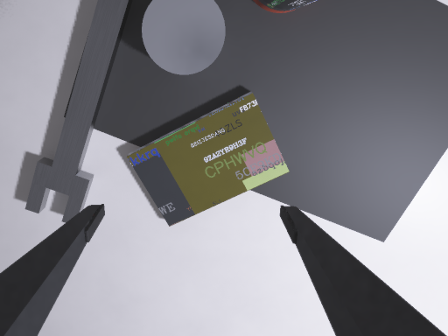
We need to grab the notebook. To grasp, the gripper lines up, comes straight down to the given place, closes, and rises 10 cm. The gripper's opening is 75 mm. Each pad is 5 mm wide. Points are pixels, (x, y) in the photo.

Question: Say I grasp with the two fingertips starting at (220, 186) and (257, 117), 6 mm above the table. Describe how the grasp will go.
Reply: A finger hits the notebook on the way in.
